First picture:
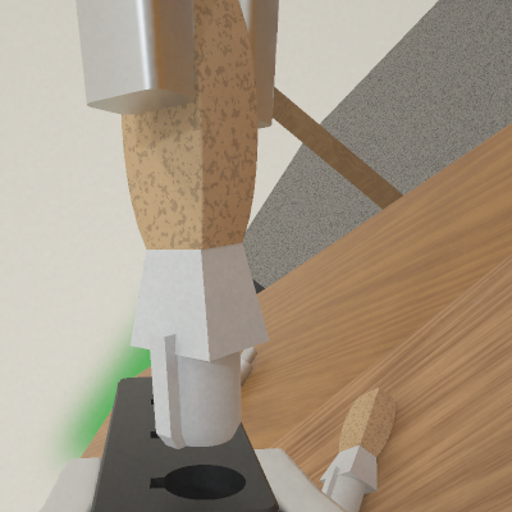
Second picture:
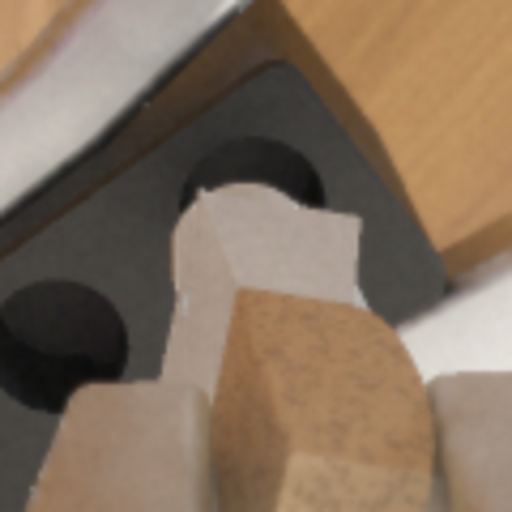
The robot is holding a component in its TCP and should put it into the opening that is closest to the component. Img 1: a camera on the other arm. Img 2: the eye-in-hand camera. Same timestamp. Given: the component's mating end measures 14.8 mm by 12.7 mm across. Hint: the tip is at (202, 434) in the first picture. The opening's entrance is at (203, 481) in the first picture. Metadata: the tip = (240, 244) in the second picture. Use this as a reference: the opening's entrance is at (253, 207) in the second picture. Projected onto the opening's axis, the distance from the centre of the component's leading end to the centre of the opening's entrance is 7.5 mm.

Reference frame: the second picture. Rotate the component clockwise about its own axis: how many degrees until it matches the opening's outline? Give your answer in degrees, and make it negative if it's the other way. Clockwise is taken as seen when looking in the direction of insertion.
+42

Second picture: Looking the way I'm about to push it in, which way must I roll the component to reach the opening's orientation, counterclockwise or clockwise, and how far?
Clockwise, 42°.

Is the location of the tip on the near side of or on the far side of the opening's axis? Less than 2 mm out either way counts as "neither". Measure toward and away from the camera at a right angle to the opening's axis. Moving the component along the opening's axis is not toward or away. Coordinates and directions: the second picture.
neither

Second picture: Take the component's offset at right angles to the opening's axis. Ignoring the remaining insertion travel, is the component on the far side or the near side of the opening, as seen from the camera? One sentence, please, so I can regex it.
It is on the far side.

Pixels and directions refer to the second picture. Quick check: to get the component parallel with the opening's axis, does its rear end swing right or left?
left

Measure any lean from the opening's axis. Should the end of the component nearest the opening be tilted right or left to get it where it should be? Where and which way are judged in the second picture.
right
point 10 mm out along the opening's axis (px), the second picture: (260, 241)
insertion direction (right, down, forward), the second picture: [-0.02, -0.29, 0.96]

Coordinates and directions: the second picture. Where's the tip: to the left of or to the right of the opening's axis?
left

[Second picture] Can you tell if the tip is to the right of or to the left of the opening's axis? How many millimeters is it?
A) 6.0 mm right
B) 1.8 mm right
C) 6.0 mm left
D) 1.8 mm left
D
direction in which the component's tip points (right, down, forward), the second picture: [-0.07, -0.29, 0.96]
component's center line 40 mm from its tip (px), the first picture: (190, 169)
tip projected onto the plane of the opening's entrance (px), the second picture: (235, 219)
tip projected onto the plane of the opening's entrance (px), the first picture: (202, 476)
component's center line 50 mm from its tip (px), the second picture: (319, 485)

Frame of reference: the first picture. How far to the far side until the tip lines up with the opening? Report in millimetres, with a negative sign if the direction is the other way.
-2.0

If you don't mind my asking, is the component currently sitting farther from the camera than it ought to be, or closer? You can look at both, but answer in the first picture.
farther
